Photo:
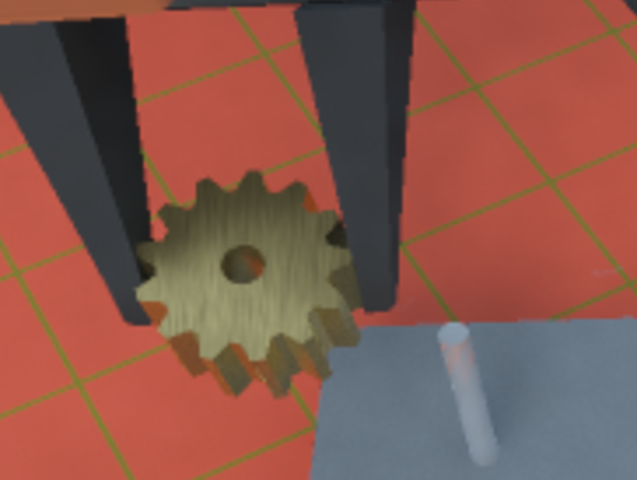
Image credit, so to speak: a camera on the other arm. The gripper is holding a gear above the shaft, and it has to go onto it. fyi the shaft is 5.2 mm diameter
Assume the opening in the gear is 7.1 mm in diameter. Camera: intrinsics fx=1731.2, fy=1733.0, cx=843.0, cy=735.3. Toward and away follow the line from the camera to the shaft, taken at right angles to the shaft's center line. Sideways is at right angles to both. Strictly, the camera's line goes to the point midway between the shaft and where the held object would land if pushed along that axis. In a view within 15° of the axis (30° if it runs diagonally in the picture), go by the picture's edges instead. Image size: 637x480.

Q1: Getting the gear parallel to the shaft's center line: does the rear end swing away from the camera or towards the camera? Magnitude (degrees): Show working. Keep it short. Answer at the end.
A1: Bottom at (266, 306)
10 mm back along its center line: (249, 275)
If it were straight, that would be at (249, 262)
The difference has a component of 11.0 px towards the camera
At about 4.38 px/mm, that's 11.0 / 4.38 = 2.5 mm
Its rear end leans asin(2.5 / 10) = 14° that way, so its bottom points away from the camera
Answer: away, 14°
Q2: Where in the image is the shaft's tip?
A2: (453, 333)
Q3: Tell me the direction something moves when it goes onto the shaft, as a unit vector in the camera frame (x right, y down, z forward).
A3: [-0.01, 0.50, 0.87]
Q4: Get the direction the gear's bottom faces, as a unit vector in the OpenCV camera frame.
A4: [-0.05, 0.26, 0.96]
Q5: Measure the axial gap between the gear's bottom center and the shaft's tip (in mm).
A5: 6.7 mm
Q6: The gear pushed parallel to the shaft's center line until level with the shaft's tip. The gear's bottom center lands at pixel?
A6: (276, 333)
